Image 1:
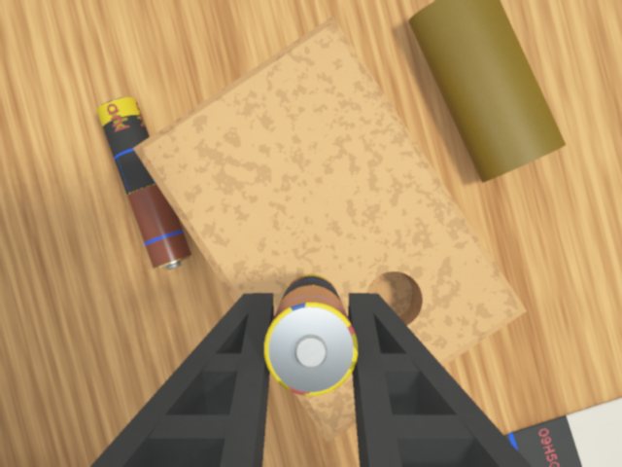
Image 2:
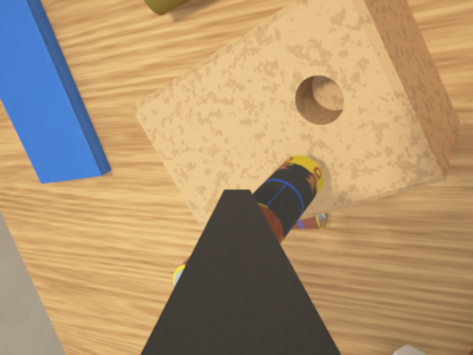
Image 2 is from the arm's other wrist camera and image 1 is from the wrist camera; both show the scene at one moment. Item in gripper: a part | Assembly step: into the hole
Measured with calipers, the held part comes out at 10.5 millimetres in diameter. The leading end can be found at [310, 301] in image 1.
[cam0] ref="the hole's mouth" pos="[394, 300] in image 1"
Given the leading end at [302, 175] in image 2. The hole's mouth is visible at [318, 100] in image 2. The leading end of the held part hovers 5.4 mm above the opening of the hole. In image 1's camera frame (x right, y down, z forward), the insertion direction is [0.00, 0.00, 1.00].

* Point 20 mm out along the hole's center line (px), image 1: [411, 314]
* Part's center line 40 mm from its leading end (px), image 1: [310, 343]
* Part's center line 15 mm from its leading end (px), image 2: [276, 205]
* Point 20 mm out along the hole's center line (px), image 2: [283, 130]
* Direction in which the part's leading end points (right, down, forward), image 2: [0.47, -0.42, 0.78]
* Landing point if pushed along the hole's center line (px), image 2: [310, 166]
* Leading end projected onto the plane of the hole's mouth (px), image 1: [310, 298]
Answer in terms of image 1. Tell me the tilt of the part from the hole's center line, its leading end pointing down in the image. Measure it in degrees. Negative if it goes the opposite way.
0
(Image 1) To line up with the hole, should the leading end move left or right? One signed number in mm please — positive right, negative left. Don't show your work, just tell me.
+16.4
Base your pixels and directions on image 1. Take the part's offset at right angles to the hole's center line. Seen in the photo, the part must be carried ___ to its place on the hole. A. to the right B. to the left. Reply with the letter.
A
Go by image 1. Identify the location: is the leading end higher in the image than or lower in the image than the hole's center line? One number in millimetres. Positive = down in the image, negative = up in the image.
-0.4
